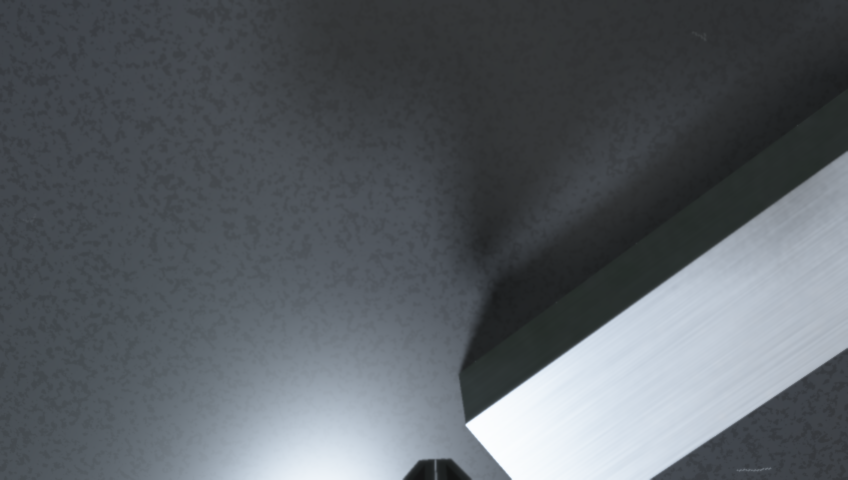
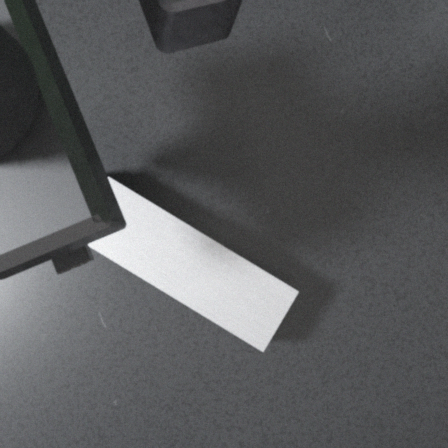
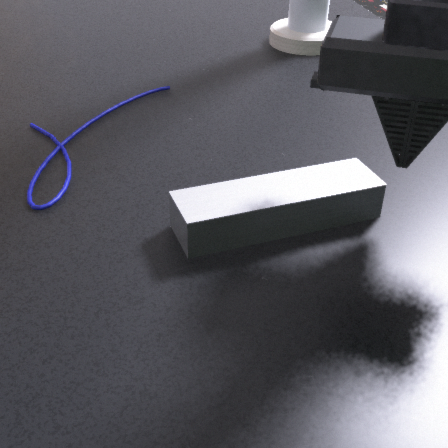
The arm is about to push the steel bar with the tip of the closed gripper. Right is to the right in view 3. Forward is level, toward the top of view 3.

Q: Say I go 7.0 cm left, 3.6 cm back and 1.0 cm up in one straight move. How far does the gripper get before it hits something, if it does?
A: All the way
